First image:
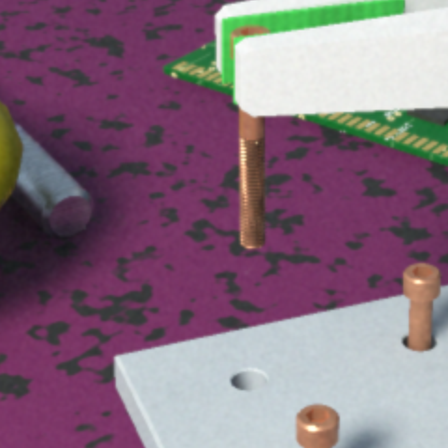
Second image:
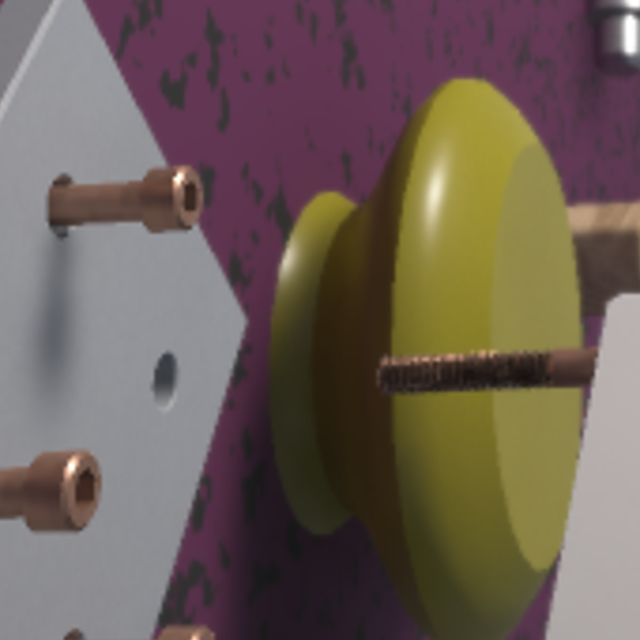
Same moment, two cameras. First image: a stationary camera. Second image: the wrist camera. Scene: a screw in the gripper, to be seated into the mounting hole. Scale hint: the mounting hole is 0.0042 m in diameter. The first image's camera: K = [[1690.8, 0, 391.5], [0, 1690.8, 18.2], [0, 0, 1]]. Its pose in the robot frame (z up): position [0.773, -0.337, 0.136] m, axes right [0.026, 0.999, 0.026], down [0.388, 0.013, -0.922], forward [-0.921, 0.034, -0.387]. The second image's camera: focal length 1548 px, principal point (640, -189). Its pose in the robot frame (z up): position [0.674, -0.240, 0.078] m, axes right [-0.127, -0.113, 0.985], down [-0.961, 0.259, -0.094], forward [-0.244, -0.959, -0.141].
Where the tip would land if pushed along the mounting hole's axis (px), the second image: (163, 386)
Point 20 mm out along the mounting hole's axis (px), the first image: (247, 234)
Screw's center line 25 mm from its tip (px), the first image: (251, 45)
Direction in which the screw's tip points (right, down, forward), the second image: [-0.99, 0.09, 0.14]
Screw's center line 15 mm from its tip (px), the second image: (566, 367)
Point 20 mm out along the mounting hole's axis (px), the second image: (399, 371)
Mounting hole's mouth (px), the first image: (249, 379)
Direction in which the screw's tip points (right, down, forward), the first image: [-0.03, 0.92, 0.39]
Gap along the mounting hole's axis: 18.9 mm
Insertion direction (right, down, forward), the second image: [-0.99, 0.09, 0.14]

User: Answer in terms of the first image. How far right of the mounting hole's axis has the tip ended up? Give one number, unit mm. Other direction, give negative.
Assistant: +0.6
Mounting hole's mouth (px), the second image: (166, 381)
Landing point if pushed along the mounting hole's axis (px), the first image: (254, 379)
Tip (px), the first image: (253, 242)
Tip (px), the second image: (384, 376)
